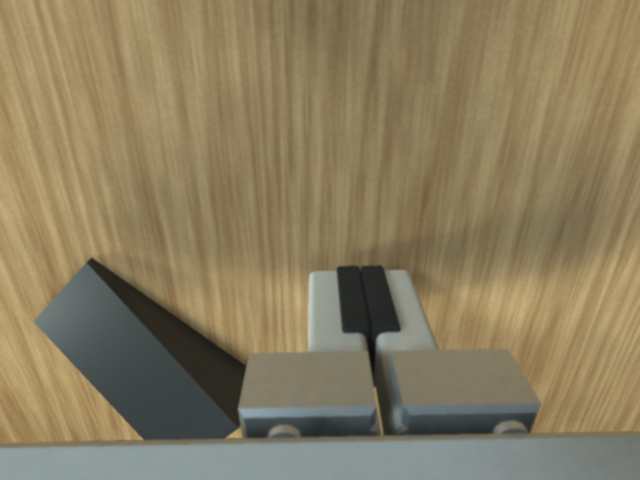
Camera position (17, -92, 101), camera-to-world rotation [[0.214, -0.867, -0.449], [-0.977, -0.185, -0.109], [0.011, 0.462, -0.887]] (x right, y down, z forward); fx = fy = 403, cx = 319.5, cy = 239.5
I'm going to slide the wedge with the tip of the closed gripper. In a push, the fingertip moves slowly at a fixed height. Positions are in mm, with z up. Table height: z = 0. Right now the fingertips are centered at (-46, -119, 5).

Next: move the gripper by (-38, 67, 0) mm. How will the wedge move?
It slides, and turns counterclockwise by about 45° (seen from above).

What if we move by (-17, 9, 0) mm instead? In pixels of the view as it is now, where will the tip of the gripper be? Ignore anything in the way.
(314, 332)
